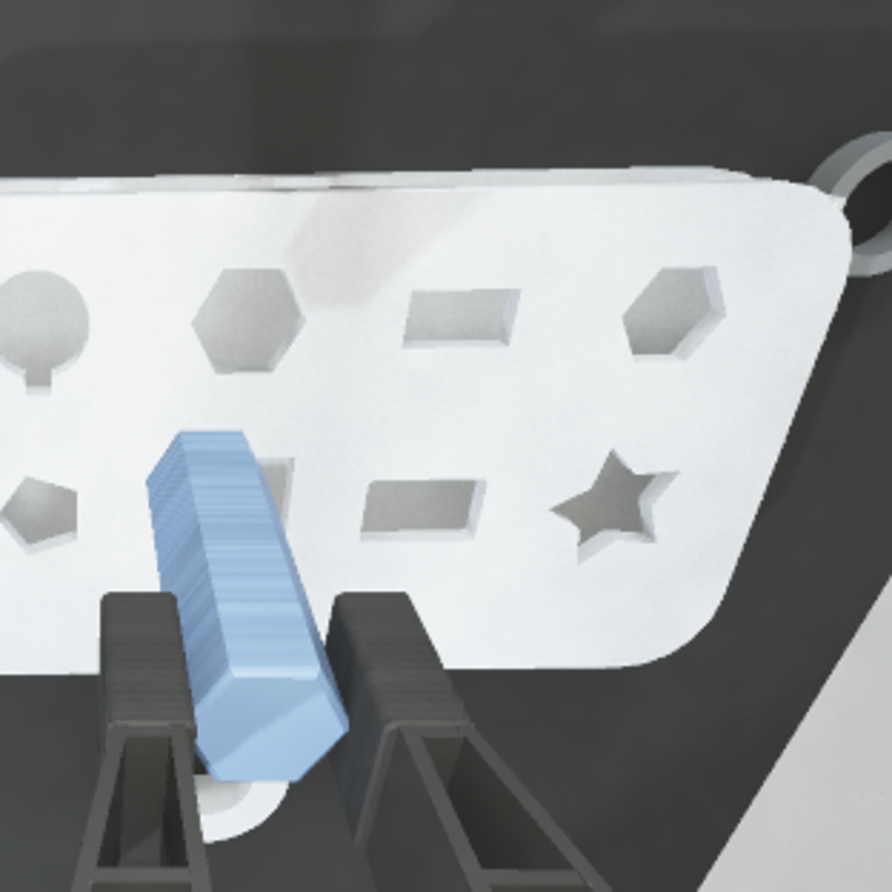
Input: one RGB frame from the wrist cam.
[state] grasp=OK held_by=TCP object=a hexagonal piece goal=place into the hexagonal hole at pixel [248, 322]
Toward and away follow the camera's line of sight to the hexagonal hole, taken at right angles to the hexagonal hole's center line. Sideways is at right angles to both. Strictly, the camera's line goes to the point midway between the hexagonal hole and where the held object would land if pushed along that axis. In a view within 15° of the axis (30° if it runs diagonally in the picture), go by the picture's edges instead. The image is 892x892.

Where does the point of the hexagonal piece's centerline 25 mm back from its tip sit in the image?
(223, 550)
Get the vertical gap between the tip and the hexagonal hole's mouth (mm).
35
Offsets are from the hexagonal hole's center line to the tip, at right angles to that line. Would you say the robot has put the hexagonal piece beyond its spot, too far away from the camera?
Yes
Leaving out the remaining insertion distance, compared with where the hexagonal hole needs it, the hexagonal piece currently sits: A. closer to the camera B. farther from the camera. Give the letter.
B
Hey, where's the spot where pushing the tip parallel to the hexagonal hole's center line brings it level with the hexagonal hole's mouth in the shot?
(182, 414)
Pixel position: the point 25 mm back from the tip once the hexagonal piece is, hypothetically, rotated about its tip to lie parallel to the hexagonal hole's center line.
(227, 536)
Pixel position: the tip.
(205, 477)
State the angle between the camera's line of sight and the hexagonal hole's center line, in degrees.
16
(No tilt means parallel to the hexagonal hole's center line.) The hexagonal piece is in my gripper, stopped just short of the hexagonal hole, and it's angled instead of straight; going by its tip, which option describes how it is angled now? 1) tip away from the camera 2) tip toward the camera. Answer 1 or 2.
2
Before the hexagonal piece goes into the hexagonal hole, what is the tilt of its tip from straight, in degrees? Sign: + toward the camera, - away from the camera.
+4°
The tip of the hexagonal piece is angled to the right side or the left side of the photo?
It is angled to the right side.
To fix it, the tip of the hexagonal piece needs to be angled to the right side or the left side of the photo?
It needs to be angled to the left side.
